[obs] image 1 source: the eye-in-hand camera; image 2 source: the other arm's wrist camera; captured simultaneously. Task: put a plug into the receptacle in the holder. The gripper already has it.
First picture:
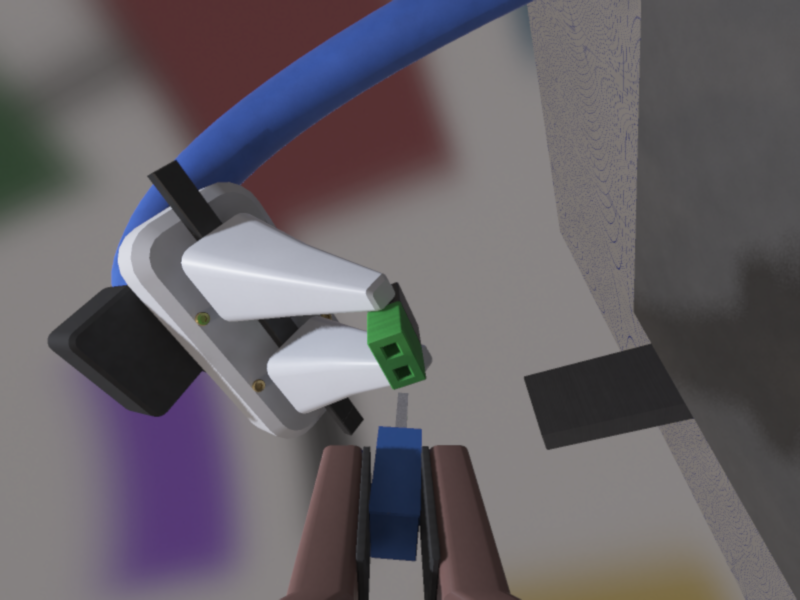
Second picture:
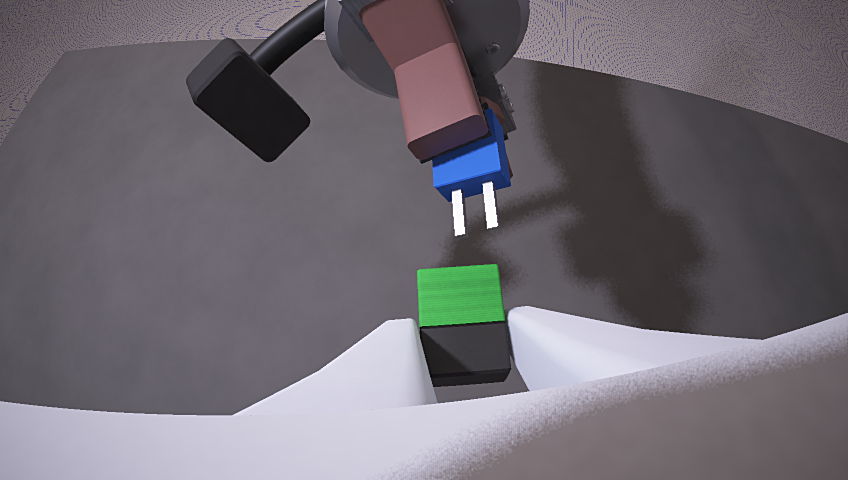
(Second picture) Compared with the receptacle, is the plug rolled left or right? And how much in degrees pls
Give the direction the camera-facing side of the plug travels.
Left, 23°
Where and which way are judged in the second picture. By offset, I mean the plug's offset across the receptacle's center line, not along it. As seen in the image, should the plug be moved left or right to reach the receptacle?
Left
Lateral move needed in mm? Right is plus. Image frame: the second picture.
-5.6 mm
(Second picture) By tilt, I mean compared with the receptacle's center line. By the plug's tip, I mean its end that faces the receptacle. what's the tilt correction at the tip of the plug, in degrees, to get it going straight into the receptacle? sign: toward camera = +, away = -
+7°
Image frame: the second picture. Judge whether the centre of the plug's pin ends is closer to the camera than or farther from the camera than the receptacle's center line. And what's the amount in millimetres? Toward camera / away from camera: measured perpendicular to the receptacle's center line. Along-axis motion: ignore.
Closer, 1.0 mm
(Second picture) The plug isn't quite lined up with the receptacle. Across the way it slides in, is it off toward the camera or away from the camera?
toward
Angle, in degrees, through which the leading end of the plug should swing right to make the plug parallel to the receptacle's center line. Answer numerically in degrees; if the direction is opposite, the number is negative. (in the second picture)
1
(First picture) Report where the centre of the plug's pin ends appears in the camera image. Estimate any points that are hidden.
(402, 407)
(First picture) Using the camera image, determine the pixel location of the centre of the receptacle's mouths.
(397, 362)
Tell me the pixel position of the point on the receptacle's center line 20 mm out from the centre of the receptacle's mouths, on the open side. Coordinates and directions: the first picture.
(402, 423)
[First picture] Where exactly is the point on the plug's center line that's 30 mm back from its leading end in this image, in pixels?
(393, 533)
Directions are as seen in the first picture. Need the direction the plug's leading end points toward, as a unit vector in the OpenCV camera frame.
[0.07, -0.58, 0.81]
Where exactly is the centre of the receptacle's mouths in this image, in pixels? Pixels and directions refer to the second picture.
(457, 275)
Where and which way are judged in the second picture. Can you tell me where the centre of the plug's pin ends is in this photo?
(477, 232)
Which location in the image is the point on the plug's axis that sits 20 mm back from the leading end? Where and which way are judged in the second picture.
(470, 160)
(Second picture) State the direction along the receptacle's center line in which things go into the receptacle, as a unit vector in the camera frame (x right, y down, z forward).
[0.05, 0.86, -0.51]
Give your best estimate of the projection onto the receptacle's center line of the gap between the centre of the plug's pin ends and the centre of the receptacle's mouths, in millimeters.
10.0 mm
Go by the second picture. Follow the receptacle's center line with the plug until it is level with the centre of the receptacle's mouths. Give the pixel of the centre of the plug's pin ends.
(482, 271)
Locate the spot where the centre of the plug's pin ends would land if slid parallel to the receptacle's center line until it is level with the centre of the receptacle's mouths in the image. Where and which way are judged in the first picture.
(400, 379)
